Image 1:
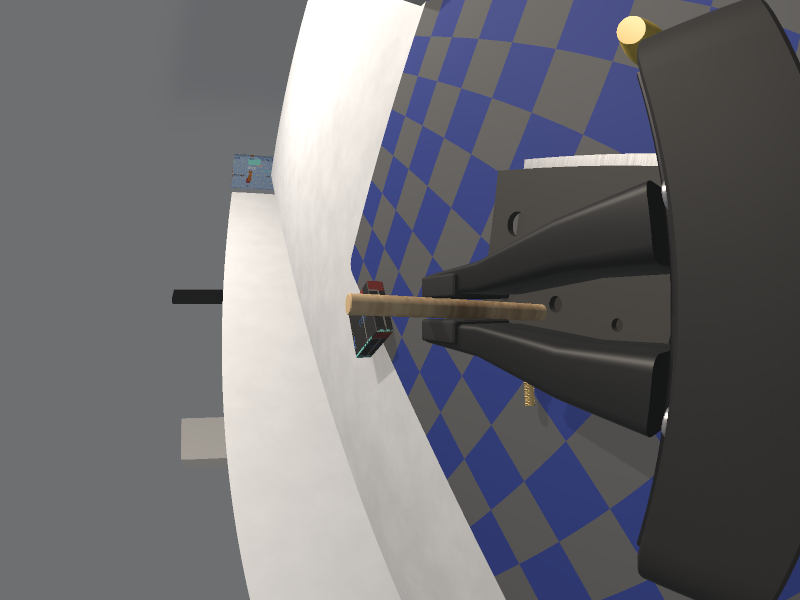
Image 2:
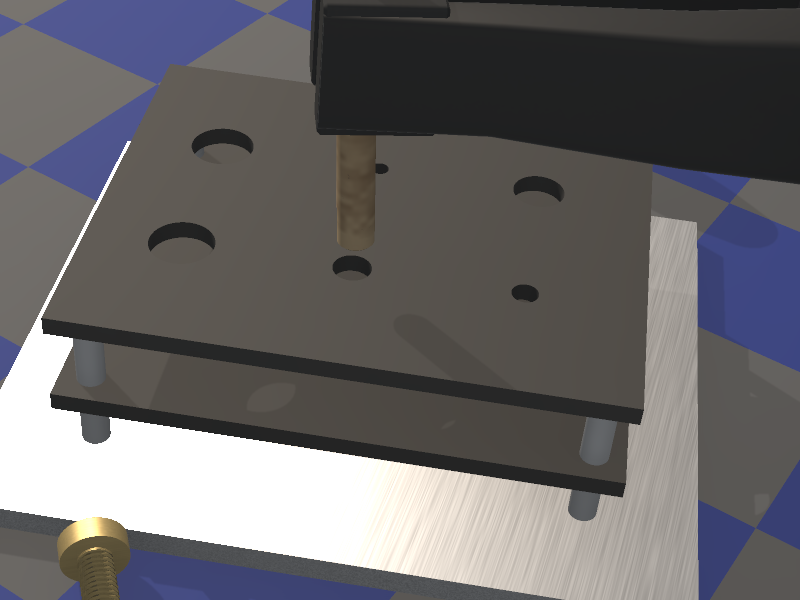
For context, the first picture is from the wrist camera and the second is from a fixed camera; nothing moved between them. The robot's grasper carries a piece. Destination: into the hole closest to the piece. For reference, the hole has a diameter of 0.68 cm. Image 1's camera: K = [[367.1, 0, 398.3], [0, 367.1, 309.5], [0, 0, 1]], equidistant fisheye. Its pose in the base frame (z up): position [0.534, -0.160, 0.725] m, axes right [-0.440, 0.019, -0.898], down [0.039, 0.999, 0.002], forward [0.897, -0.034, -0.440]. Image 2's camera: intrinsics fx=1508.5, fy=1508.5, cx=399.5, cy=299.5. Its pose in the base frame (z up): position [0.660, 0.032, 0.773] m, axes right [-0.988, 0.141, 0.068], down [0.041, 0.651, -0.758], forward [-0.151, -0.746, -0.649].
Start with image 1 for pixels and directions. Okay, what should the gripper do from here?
Tilt the piece's tail end 2.1° down in the image and 2.4° closer to the camera, pivoting on its tip. Shift the piece 3.2 mm up in the image. Then push it straight in.
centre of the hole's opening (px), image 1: (555, 304)
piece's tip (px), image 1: (541, 312)
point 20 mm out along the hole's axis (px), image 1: (520, 303)
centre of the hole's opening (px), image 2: (352, 267)
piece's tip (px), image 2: (355, 240)
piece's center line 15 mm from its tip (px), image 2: (356, 165)
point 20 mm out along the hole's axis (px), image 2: (357, 172)
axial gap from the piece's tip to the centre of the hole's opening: 8.5 mm
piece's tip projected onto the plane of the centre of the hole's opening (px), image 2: (353, 279)
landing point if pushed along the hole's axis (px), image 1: (555, 312)
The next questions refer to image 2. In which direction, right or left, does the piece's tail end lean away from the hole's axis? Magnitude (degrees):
left, 2.7°
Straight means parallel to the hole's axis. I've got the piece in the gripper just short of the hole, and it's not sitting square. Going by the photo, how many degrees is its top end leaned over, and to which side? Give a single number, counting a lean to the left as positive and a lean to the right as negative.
2.7°
